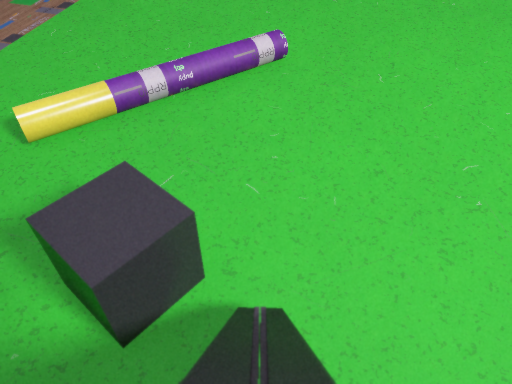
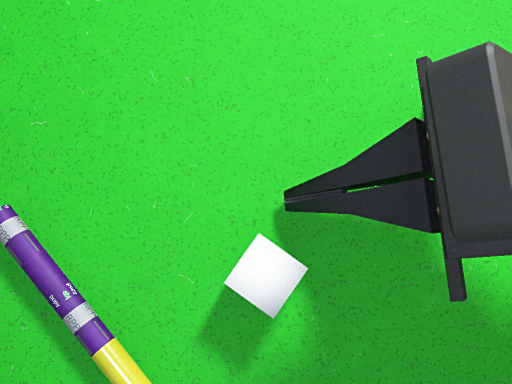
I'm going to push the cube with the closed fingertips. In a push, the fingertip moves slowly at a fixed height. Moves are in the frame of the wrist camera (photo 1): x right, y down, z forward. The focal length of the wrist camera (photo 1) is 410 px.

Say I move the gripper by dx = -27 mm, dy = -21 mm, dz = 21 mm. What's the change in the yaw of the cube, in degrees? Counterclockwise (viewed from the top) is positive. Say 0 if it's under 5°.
29
